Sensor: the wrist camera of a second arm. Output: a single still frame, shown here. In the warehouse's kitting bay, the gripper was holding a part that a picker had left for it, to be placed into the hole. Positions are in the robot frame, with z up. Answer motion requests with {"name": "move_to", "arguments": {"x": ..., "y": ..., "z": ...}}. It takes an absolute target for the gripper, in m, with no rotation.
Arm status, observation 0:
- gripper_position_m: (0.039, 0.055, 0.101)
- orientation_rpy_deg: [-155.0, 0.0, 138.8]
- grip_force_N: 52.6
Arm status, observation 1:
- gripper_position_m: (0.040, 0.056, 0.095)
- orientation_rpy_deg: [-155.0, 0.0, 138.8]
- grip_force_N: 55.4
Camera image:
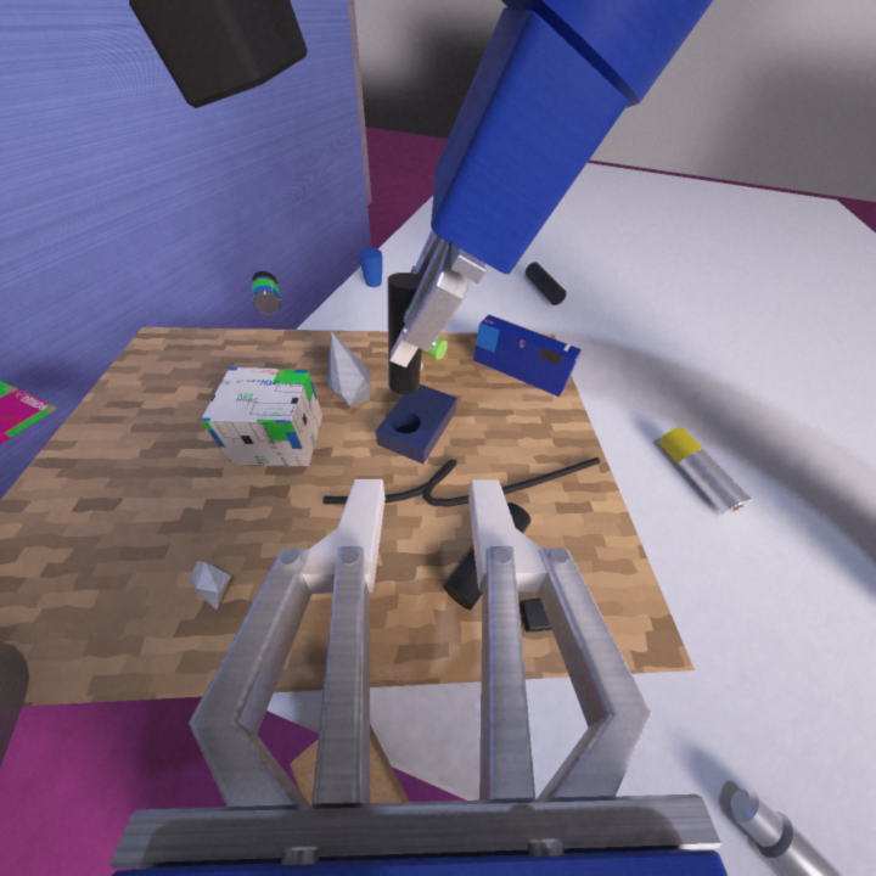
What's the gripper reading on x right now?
0.040 m
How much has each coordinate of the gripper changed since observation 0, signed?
(0.001, 0.001, -0.006)
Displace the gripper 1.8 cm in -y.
{"name": "move_to", "arguments": {"x": 0.040, "y": 0.038, "z": 0.095}}
